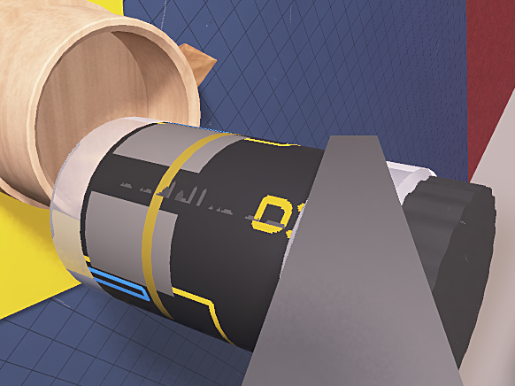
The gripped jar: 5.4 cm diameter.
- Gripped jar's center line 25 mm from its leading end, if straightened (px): (193, 232)
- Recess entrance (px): (128, 128)
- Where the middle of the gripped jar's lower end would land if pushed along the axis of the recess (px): (108, 197)
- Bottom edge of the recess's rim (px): (96, 212)
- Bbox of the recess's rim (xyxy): [42, 33, 192, 214]
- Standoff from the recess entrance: 9.8 mm
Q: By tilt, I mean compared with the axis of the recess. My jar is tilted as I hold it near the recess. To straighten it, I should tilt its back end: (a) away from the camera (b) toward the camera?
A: a
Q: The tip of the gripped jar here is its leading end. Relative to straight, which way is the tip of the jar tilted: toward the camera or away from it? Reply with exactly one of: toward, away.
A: away
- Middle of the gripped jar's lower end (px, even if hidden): (131, 206)
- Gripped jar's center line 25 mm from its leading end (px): (192, 224)
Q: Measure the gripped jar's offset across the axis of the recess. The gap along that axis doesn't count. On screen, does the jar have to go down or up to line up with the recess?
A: Up
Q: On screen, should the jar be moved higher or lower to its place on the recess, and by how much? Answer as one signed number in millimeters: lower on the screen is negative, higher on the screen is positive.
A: +22.0 mm
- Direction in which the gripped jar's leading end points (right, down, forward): [-0.88, -0.24, 0.42]
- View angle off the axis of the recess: 43°
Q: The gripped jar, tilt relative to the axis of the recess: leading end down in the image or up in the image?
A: Down
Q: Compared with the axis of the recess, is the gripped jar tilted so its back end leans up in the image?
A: Yes
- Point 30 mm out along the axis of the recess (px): (203, 154)
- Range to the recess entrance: 17.9 cm
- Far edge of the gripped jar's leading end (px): (186, 222)
